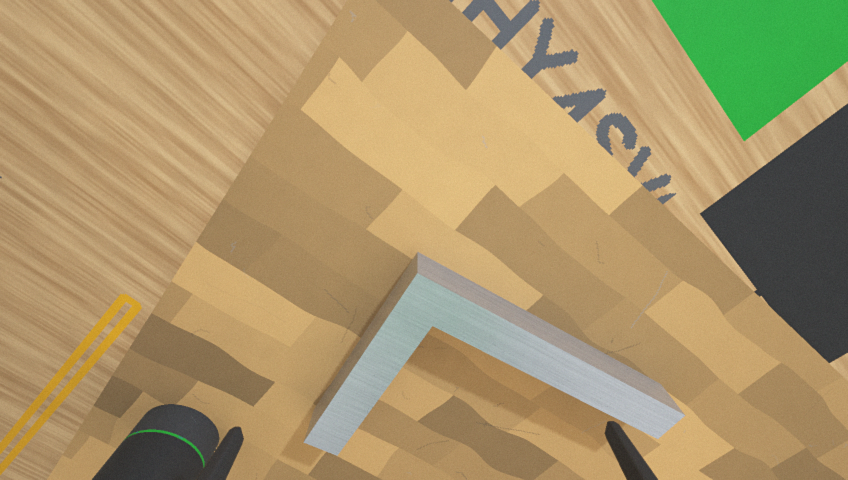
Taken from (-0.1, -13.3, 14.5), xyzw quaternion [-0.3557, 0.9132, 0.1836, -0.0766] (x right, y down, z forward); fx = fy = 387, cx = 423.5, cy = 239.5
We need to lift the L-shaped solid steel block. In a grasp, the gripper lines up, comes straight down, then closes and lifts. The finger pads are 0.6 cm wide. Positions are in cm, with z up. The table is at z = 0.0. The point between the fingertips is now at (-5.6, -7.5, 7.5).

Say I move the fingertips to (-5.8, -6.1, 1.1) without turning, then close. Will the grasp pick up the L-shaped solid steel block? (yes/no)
no

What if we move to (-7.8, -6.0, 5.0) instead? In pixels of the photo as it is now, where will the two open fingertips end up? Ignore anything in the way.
(305, 422) and (575, 418)

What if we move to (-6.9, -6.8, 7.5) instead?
(268, 469) and (613, 464)
